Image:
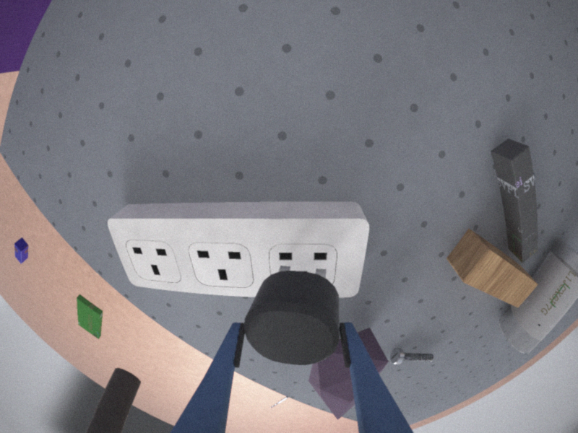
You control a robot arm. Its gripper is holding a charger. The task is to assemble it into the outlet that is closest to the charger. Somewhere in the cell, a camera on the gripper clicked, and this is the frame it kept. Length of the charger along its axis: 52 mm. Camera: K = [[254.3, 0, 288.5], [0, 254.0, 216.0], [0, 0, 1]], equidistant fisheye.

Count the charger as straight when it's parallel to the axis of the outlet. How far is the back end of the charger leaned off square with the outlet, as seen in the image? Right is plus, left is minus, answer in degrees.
-7°

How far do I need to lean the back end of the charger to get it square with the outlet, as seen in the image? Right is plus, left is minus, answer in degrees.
7°

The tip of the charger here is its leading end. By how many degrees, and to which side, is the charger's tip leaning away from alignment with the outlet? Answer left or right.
7 degrees, right

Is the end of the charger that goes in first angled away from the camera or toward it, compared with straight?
away

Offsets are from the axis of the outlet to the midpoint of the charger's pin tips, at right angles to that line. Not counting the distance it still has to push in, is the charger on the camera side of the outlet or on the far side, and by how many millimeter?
On the far side, 4 mm.
